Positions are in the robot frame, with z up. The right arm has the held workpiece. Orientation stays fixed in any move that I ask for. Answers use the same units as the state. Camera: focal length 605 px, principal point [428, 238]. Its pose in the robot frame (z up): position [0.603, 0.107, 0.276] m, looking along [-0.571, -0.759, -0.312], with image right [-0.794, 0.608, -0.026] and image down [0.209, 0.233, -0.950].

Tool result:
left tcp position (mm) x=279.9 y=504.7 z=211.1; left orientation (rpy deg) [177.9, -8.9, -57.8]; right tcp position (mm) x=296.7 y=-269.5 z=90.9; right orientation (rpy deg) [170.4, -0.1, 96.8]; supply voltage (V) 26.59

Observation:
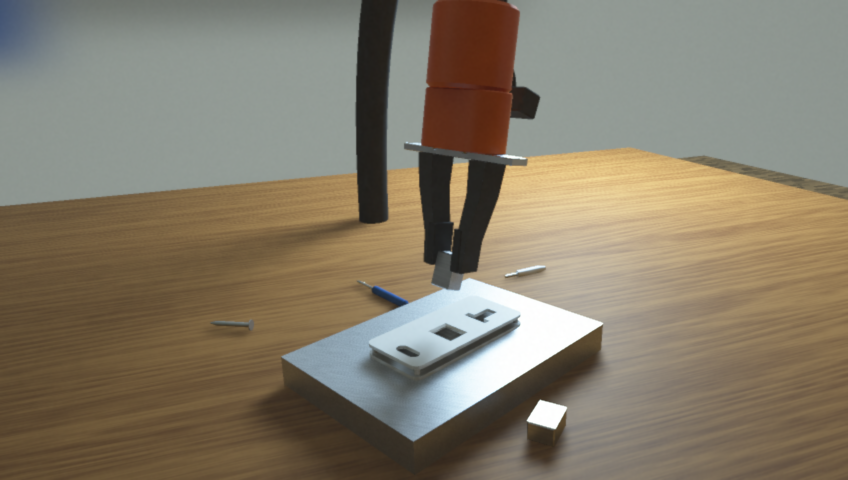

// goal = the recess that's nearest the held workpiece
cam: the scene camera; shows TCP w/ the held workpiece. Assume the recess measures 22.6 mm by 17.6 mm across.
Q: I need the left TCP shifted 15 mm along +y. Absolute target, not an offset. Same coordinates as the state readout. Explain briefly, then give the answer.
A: Now at x=279.9 y=504.7 z=211.1
Move by x=0.0 y=15.0 z=0.0
x: 279.9 + 0.0 = 279.9
y: 504.7 + 15.0 = 519.7
z: 211.1 + 0.0 = 211.1
Answer: x=279.9 y=519.7 z=211.1
